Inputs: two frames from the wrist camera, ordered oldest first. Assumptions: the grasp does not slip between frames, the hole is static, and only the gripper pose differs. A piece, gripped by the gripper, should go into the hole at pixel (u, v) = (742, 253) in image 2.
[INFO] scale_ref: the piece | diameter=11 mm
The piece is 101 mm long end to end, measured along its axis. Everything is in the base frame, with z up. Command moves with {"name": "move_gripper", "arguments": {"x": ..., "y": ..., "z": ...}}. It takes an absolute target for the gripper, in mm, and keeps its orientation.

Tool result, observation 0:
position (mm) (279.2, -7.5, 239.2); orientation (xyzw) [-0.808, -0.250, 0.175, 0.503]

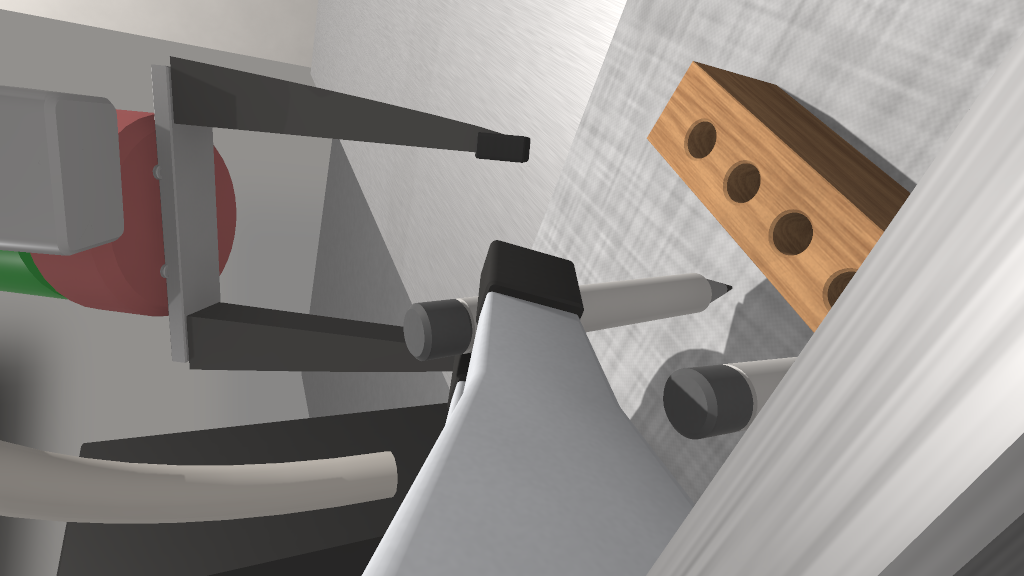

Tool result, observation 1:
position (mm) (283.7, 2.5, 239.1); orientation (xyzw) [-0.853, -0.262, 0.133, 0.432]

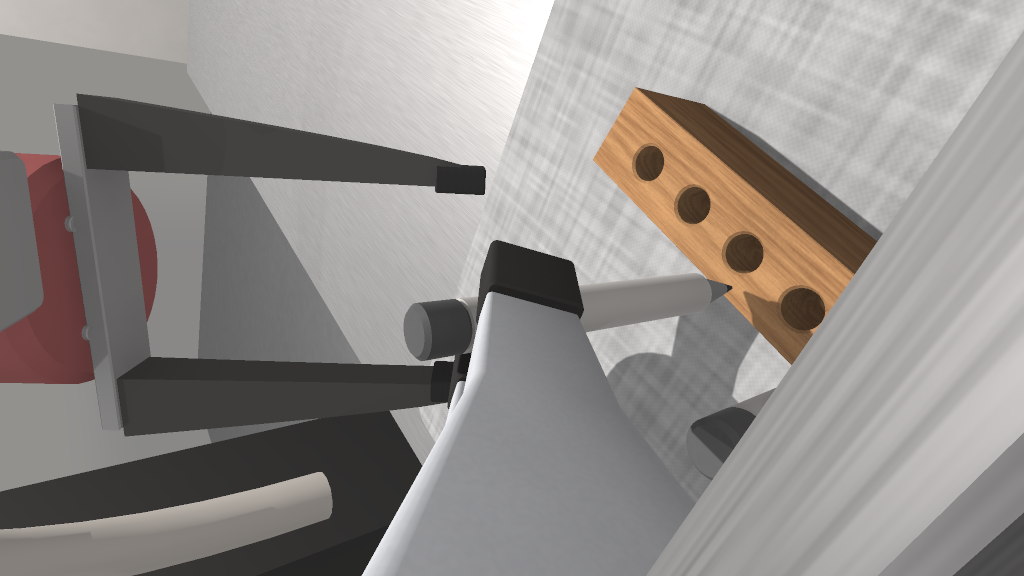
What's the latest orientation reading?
[-0.853, -0.262, 0.133, 0.432]

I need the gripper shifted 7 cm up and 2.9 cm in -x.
{"name": "move_gripper", "arguments": {"x": 254.7, "y": 2.5, "z": 309.1}}

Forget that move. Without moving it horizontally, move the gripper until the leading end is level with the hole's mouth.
{"name": "move_gripper", "arguments": {"x": 283.7, "y": 2.5, "z": 235.0}}

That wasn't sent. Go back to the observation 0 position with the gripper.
{"name": "move_gripper", "arguments": {"x": 279.2, "y": -7.5, "z": 239.2}}
